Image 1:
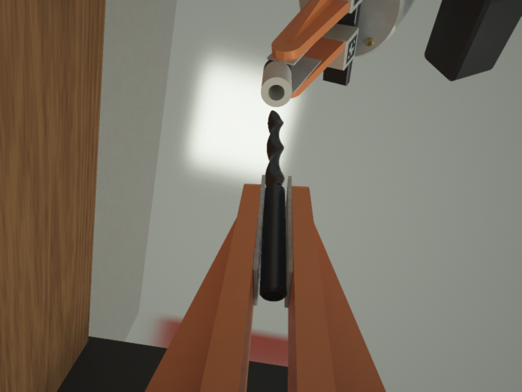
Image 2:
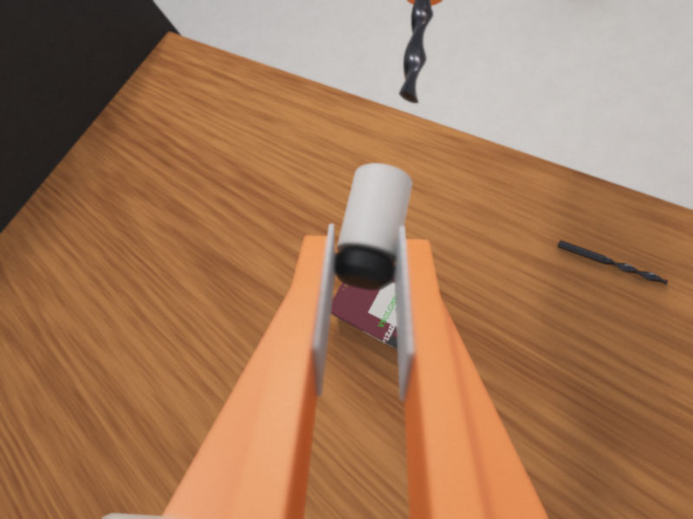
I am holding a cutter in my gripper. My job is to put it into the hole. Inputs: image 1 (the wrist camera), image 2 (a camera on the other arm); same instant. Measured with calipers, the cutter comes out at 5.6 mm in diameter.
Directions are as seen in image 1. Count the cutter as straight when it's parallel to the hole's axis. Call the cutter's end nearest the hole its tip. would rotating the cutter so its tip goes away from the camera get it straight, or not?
yes

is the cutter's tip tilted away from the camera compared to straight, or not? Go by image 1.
no

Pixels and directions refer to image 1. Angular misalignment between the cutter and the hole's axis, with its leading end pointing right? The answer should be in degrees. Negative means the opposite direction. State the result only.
-0.7

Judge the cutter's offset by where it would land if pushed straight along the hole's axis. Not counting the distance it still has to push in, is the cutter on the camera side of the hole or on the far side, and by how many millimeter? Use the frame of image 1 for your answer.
On the camera side, 1.7 mm.

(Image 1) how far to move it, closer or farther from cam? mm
farther, 1.7 mm

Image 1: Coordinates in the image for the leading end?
(275, 116)

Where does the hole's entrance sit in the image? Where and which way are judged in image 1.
(276, 92)

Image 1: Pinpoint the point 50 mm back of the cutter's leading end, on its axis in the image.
(274, 229)

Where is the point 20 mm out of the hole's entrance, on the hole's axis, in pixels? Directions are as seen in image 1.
(275, 117)

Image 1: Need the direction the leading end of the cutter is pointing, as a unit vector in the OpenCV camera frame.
[0.04, -0.72, 0.69]

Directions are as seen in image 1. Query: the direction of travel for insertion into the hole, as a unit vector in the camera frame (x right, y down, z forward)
[0.05, -0.69, 0.72]

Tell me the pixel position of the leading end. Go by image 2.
(408, 97)

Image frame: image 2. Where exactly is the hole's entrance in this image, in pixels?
(383, 179)

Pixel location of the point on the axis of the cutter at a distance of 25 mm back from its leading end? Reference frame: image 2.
(422, 15)

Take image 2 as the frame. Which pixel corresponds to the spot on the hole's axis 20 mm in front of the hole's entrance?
(399, 104)

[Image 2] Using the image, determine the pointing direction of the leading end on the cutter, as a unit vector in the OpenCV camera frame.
[-0.18, 0.94, -0.28]

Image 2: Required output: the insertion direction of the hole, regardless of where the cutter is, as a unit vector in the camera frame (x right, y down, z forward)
[-0.22, 0.93, -0.29]

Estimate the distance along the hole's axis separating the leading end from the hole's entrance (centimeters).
2.21 cm

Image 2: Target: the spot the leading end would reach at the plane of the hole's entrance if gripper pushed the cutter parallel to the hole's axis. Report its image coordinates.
(391, 180)

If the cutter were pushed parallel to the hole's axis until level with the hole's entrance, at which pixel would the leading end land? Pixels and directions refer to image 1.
(276, 88)

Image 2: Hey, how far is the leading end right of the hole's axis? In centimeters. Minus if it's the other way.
0.17

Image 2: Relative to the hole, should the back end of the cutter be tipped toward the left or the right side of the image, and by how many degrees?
Toward the right side, 2.3 degrees

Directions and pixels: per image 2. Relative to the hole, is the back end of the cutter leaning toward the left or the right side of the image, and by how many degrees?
Toward the left side, 2.3 degrees
